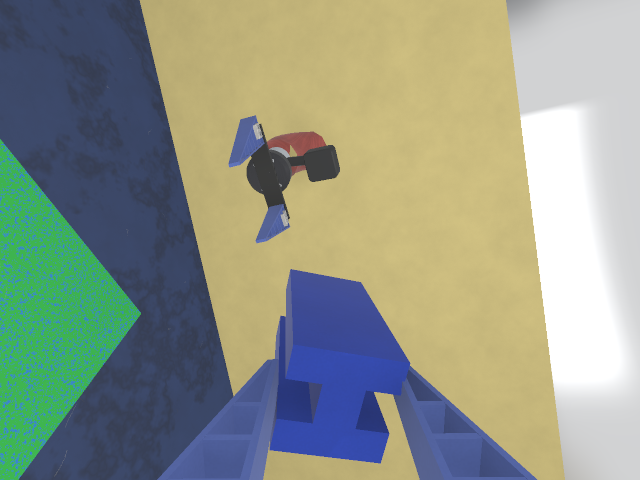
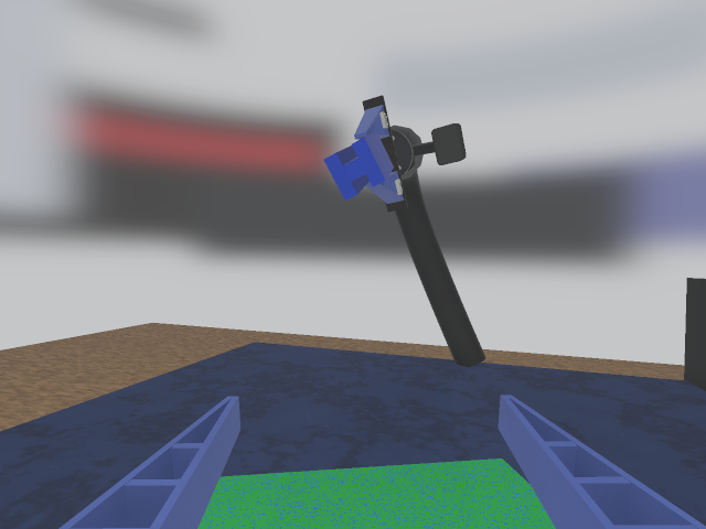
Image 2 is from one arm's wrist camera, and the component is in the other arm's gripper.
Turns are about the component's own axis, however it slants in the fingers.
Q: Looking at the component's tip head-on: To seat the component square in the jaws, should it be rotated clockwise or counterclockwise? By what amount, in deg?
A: Clockwise, 13°
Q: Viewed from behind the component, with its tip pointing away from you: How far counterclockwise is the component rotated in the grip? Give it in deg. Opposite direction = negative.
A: -13
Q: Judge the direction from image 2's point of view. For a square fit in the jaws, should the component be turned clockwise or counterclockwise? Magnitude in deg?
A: Clockwise, 13°
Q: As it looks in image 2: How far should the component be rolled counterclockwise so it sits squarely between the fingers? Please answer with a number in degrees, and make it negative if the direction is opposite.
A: -13
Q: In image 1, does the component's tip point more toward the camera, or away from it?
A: Away
